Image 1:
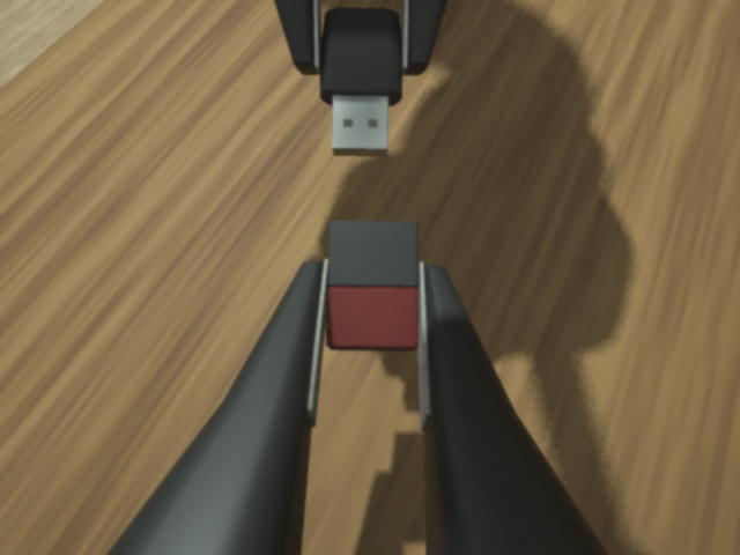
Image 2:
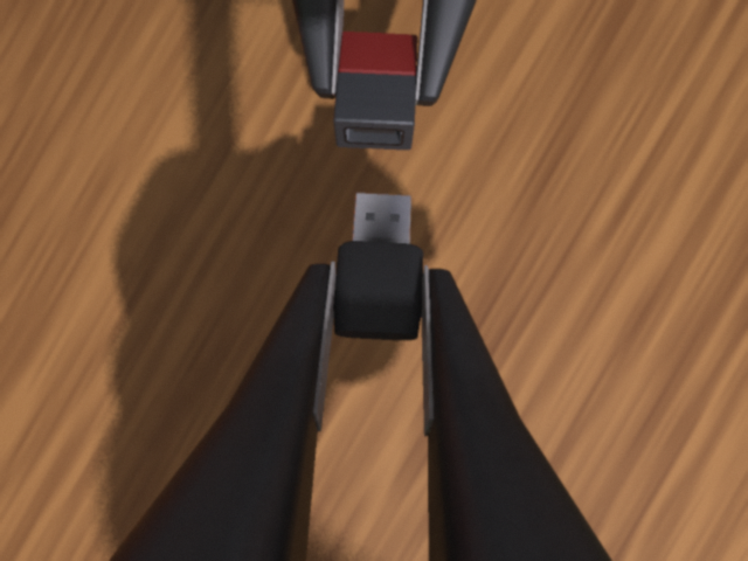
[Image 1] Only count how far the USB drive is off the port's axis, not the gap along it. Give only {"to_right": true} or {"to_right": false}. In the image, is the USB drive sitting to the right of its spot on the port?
{"to_right": false}
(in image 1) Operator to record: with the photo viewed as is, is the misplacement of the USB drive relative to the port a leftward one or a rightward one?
Leftward
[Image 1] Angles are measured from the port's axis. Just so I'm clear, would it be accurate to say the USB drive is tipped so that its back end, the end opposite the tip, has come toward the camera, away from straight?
Yes
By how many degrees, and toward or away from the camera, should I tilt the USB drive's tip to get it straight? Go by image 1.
2 degrees, toward the camera.
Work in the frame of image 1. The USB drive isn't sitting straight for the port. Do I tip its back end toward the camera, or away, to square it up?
Away
